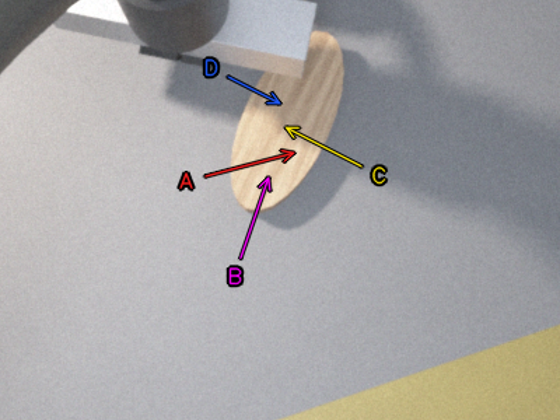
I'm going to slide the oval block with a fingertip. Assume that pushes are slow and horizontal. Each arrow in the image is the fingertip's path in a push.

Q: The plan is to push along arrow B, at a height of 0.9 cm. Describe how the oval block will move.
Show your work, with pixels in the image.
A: The push goes from (240, 258) to (268, 178).
In the image, it goes mostly up.
The center of mass is at (287, 123).
The push's line passes through the center of mass.
Pushing up, through the center of mass, slides it with almost no turn.
Answer: It slides along with almost no turn.
